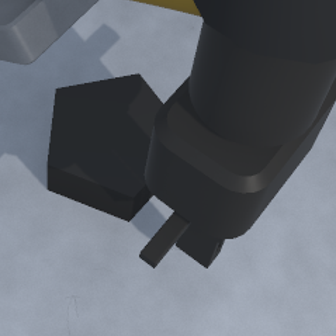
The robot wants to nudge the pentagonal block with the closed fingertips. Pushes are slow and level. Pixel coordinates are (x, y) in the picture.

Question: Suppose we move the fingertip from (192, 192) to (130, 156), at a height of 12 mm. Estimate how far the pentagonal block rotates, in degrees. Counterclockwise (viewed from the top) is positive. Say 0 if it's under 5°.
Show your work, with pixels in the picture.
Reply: In the picture, it goes mostly left.
The center of mass is at (111, 144).
The push's line passes through the center of mass.
Pushing left, through the center of mass, slides it with almost no turn.
Answer: 0
